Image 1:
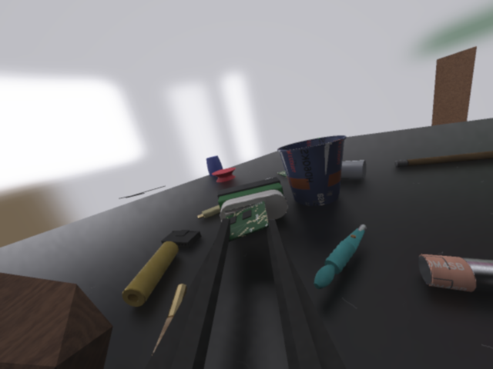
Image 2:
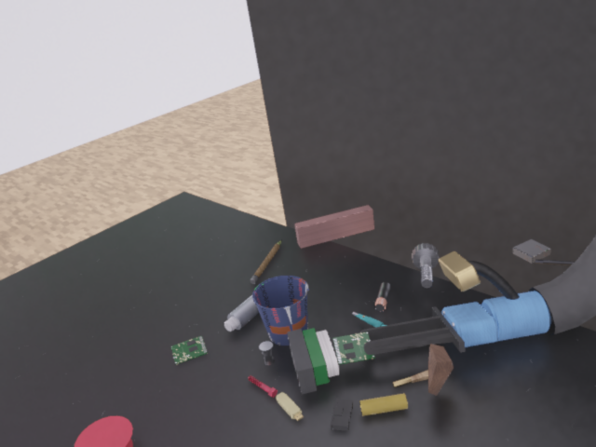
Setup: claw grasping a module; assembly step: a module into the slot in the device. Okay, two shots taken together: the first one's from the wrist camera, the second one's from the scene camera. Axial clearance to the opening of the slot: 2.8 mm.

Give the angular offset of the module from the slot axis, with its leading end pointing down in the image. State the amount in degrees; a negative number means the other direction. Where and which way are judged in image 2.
-3
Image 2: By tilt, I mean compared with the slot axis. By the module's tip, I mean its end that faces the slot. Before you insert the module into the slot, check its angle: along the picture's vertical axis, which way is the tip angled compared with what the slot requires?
Up
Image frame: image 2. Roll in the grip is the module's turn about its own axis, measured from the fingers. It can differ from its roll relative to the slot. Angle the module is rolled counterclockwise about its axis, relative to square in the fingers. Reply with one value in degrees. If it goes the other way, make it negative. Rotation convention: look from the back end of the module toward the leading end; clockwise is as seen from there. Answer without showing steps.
25
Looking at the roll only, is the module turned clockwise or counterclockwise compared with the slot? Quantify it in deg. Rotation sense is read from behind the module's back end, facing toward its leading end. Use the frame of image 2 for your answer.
counterclockwise, 11°
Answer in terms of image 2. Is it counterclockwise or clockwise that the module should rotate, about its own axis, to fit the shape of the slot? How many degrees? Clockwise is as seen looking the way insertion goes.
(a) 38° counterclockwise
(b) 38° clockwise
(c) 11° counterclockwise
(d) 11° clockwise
d
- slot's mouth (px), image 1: (244, 207)
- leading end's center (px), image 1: (245, 209)
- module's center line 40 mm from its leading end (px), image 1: (243, 233)
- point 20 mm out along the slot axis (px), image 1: (246, 217)
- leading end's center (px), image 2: (335, 351)
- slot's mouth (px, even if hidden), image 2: (333, 351)
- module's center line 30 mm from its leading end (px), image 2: (360, 346)
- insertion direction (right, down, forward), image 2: [-0.97, 0.21, -0.09]
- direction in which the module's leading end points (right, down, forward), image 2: [-0.99, 0.17, -0.02]
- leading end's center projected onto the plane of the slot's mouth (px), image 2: (333, 351)
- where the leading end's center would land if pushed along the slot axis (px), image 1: (244, 207)
